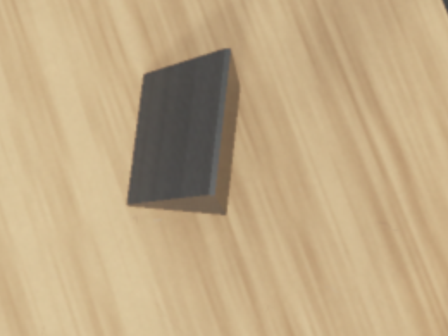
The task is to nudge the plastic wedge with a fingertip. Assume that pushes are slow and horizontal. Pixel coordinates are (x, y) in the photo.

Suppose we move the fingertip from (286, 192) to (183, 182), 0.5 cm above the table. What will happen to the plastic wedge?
It slides, and turns clockwise by about 50° (seen from above).

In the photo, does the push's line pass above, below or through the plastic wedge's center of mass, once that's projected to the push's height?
Below it
